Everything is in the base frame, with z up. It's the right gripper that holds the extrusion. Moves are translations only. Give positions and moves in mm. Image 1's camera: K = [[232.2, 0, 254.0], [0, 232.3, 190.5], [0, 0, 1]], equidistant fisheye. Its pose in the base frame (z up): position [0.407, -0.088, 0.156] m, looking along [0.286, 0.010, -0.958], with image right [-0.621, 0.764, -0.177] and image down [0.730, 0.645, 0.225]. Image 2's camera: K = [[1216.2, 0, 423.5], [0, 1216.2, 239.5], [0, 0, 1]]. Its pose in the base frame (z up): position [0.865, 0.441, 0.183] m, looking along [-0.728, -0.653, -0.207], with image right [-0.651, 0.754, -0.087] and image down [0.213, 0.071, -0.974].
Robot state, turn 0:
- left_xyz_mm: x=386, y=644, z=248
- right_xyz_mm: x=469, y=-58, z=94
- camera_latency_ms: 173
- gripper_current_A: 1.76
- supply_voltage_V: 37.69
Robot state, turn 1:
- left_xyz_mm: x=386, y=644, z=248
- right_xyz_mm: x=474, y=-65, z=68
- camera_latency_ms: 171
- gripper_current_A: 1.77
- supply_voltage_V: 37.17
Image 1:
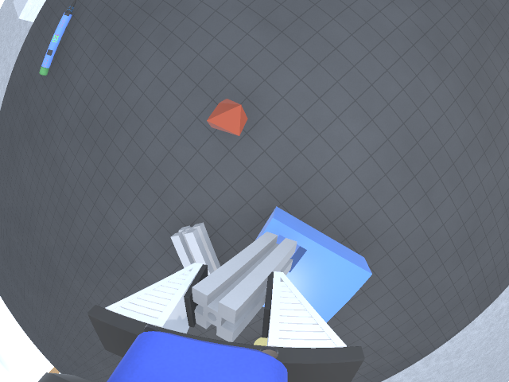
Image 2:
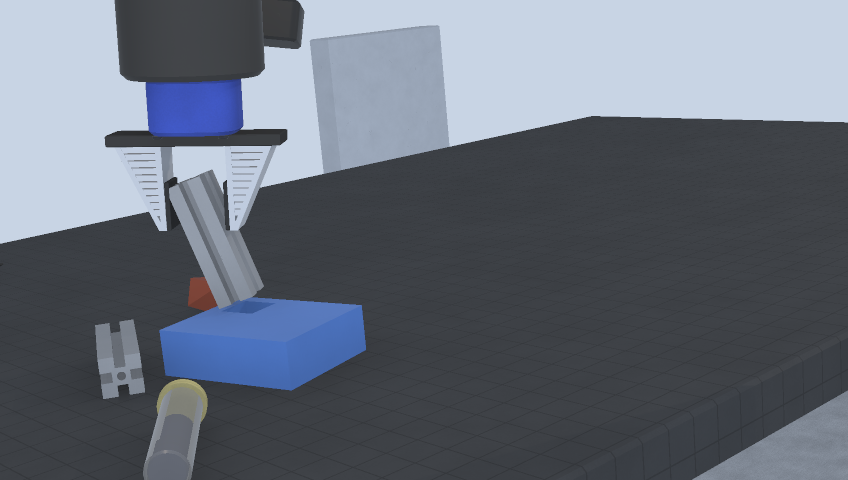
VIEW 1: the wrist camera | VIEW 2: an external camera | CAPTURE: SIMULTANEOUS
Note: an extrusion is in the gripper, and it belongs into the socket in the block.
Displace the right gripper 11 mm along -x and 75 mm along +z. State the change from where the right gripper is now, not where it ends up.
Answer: x=-11, y=0, z=75
